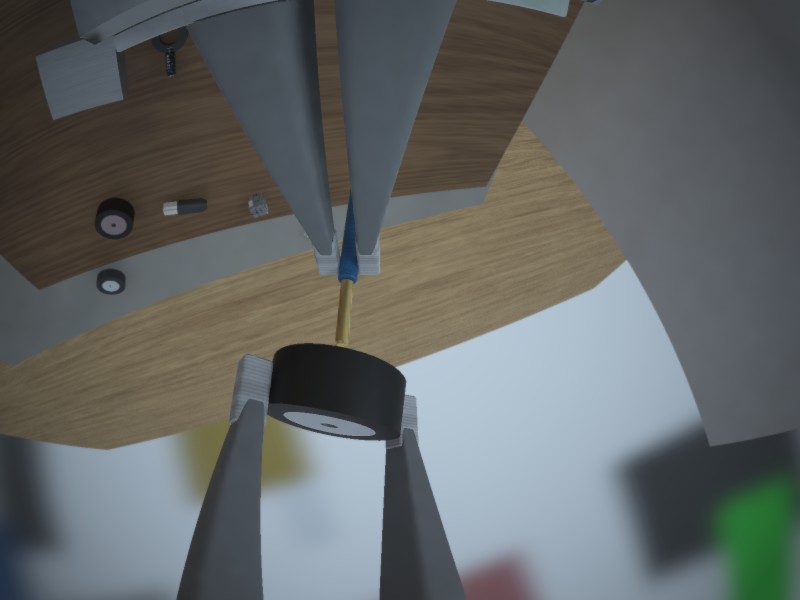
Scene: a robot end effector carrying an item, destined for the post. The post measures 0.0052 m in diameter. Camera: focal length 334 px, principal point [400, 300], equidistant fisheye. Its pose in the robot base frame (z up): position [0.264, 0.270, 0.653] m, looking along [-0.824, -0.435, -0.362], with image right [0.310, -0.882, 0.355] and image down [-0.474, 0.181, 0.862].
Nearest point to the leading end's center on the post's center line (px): [338, 381]
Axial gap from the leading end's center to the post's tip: 0.0139 m
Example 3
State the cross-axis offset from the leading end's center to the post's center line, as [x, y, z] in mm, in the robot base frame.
[-10.8, -1.2, 0.5]
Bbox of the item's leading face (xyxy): [274, 341, 406, 393]
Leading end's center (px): [339, 372]
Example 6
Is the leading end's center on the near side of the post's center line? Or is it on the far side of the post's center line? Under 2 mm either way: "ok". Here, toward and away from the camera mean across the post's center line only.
Near side
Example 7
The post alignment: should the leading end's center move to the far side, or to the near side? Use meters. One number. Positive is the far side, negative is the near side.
0.0109
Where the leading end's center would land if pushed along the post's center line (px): [342, 333]
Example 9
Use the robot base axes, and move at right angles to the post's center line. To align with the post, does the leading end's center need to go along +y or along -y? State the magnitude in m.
0.0012 m -y
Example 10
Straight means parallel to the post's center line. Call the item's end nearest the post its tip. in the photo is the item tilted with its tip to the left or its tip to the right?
right
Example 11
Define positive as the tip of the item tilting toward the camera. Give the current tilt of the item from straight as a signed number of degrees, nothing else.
-2
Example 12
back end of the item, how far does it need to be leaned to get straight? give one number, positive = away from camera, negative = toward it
+2°
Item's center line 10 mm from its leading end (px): [333, 401]
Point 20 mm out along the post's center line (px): [337, 397]
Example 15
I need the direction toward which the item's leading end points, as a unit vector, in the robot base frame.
[-0.02, -0.49, -0.87]
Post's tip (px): [341, 345]
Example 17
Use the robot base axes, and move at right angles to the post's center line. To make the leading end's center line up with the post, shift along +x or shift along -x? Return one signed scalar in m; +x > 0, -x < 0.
-0.0108
